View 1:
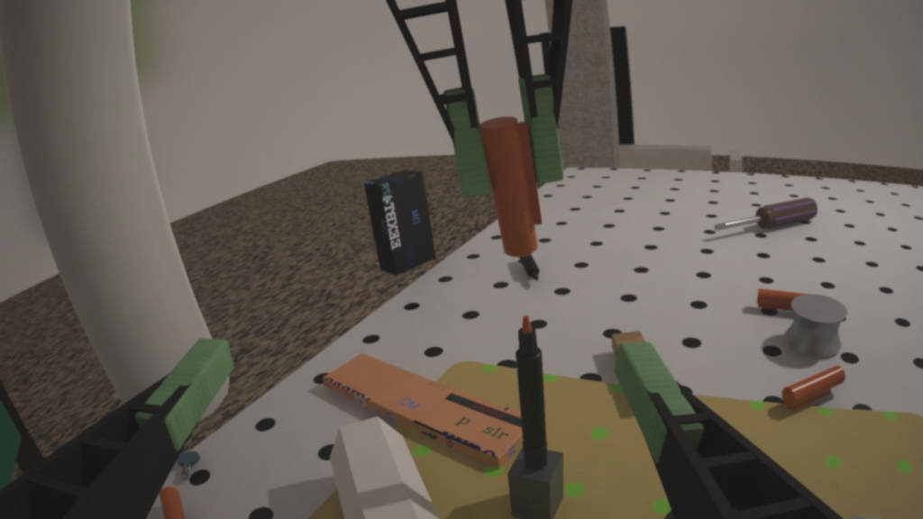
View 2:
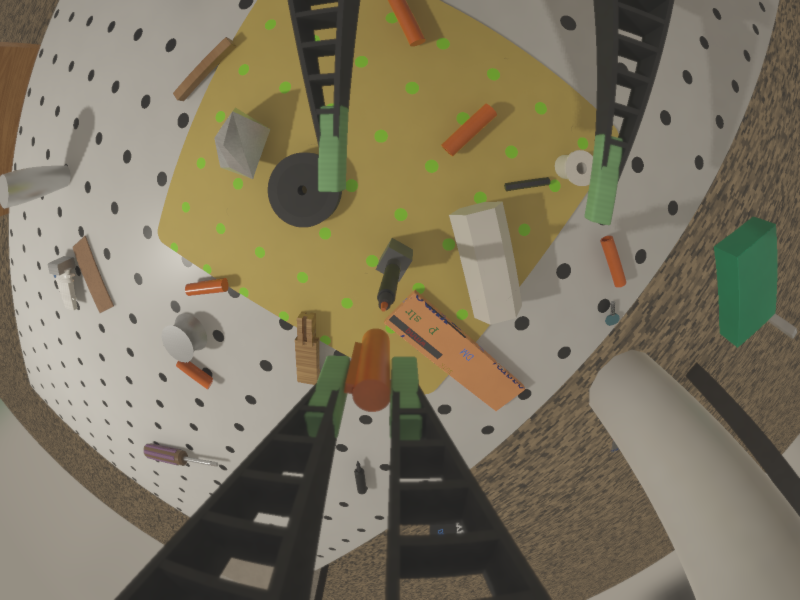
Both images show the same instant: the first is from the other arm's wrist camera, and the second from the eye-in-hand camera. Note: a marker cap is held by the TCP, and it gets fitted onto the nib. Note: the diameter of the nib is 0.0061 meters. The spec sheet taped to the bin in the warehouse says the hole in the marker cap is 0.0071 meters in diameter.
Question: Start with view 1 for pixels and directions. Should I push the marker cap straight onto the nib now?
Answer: Not yet. Swing the marker cap's rear end 4 degrees to the right and 9 degrees further from the camera, pivoting on its leading end. Shift the marker cap 2.8 mm nearer to the camera. Then push it straight on.
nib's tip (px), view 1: (525, 316)
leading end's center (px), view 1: (521, 248)
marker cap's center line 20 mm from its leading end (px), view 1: (510, 187)
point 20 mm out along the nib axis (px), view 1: (520, 256)
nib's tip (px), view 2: (383, 309)
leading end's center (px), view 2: (375, 341)
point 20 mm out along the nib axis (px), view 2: (377, 332)
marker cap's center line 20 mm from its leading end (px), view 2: (374, 364)
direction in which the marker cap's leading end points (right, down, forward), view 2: [-0.04, -0.26, 0.97]
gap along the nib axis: 21.4 mm
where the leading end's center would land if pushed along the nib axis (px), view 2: (381, 315)
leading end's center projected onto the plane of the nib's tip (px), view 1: (526, 312)
